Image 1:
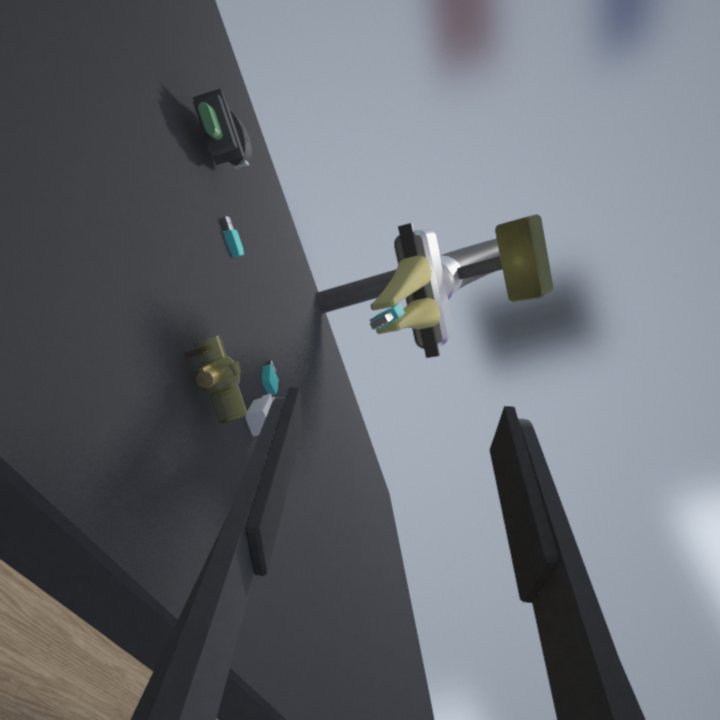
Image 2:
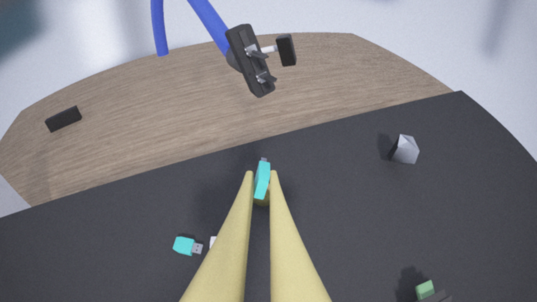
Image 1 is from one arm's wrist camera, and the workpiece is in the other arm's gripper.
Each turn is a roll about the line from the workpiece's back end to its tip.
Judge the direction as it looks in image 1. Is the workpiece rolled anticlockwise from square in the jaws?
yes
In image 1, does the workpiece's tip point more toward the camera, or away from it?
toward
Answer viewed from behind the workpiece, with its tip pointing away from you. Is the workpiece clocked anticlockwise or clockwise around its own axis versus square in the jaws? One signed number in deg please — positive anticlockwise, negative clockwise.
-15
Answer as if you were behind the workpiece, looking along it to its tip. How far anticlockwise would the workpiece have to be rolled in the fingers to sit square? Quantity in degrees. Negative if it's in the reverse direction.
15
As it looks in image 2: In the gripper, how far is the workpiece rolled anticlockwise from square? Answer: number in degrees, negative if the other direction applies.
-15
